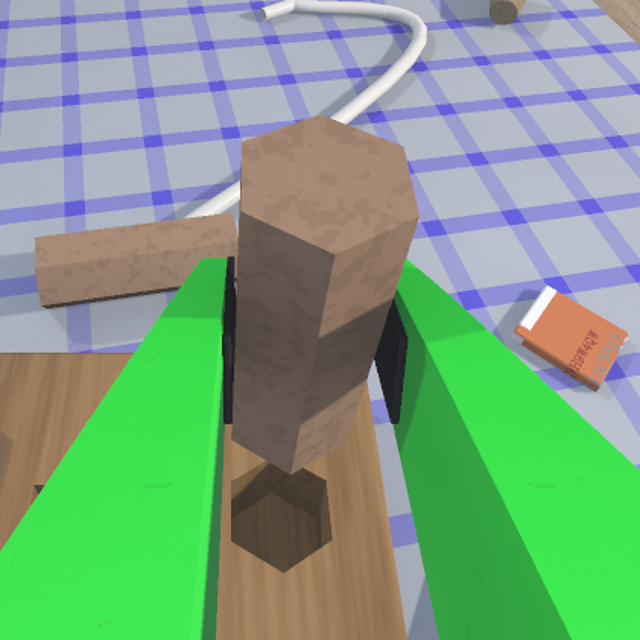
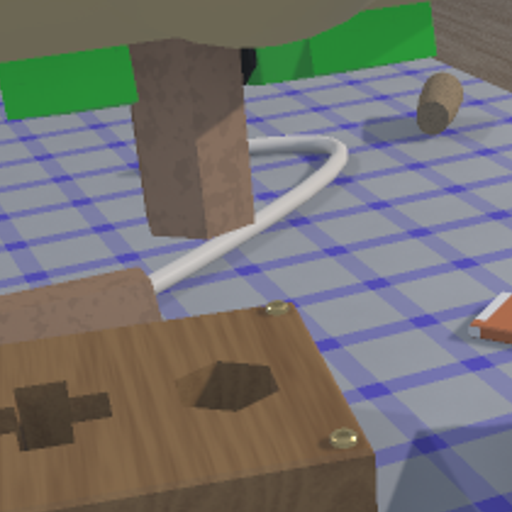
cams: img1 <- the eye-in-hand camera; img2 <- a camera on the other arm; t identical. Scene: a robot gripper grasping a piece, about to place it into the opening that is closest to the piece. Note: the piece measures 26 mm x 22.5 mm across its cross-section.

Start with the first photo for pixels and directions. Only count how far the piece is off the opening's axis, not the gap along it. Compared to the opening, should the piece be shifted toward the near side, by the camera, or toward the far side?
Toward the near side, 6.1 mm.
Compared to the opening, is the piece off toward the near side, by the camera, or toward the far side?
Toward the far side, 6.1 mm.
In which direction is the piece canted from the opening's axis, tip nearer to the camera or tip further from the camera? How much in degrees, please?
0 degrees
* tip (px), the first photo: (288,409)
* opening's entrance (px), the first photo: (280,510)
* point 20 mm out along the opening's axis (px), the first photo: (286,476)
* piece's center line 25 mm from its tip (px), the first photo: (299,342)
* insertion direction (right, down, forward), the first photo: [-0.04, 0.70, 0.71]
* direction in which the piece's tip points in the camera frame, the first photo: [-0.04, 0.70, 0.71]
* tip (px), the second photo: (200,218)
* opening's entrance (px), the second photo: (226,385)
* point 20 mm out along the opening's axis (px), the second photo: (216,305)
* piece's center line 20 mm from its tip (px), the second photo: (188,124)
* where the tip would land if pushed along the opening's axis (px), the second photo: (219,373)
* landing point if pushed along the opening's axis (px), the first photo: (276,482)
